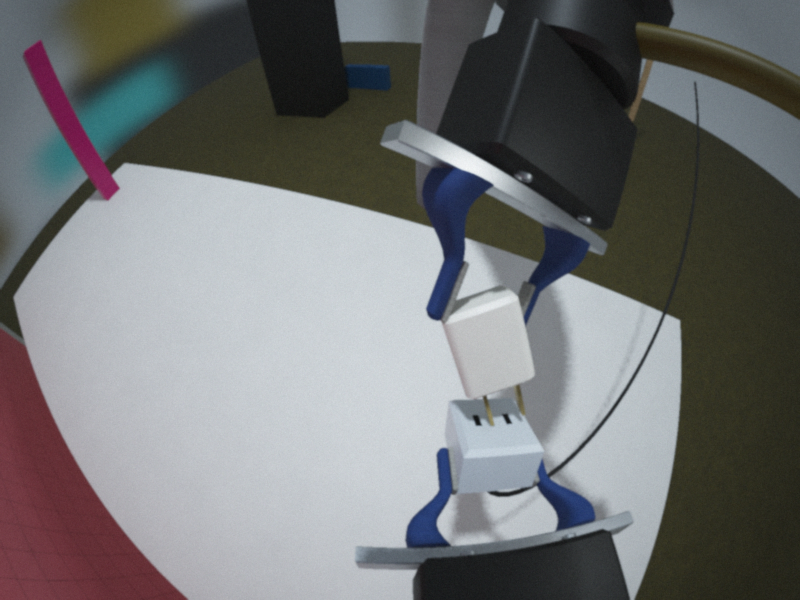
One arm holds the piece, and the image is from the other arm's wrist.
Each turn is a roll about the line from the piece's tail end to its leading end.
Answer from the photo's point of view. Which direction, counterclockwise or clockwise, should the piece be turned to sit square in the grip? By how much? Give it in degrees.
Counterclockwise, 33°

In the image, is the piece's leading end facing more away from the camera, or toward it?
Away
